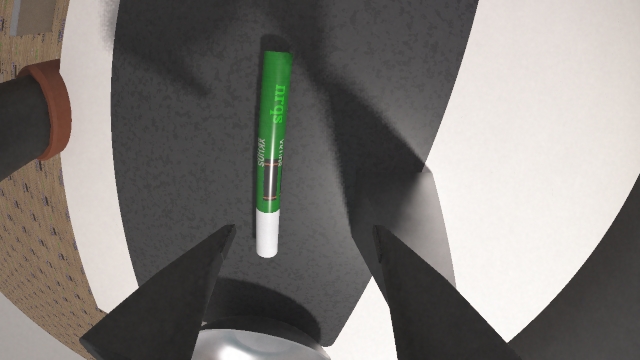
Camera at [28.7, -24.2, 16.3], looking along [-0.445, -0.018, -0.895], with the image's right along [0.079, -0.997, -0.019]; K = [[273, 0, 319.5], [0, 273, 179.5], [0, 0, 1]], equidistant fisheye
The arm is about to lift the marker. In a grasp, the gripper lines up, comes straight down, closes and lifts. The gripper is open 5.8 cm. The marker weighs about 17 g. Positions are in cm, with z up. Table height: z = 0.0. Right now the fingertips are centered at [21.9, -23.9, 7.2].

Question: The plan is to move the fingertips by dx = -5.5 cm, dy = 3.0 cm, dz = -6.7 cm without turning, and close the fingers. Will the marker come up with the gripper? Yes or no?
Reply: Yes
